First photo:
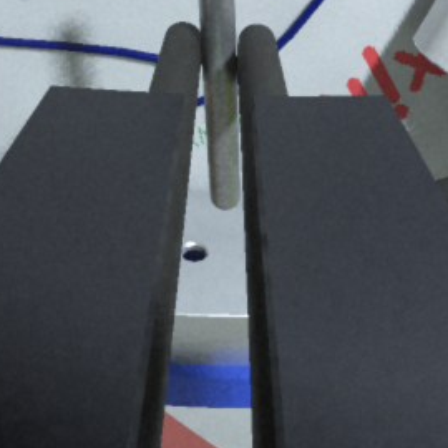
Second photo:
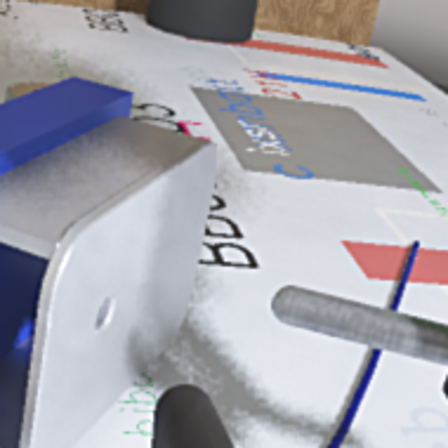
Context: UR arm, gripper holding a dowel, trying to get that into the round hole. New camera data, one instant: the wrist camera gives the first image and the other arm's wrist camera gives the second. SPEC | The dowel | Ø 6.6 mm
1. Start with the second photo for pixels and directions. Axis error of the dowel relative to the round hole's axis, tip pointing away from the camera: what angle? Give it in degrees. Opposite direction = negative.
-2
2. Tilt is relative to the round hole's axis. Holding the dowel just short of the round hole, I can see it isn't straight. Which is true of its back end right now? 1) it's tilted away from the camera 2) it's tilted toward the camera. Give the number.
1
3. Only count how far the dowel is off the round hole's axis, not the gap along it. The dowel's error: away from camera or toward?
Toward the camera.
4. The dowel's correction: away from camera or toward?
Away from the camera.
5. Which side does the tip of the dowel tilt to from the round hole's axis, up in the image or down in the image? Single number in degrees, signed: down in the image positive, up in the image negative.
5
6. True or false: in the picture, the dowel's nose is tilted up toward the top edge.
False
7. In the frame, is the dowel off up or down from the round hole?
up
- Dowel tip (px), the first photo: (225, 206)
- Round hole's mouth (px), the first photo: (194, 251)
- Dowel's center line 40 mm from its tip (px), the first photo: (218, 44)
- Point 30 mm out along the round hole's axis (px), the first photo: (194, 165)
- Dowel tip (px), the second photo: (272, 300)
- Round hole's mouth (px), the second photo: (105, 314)
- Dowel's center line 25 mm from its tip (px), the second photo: (418, 338)
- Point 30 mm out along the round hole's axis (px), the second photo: (251, 369)
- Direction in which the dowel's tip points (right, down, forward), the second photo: [-0.89, -0.23, 0.40]
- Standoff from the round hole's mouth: 32 mm
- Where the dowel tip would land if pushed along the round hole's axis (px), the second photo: (101, 241)
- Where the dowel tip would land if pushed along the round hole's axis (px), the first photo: (221, 300)
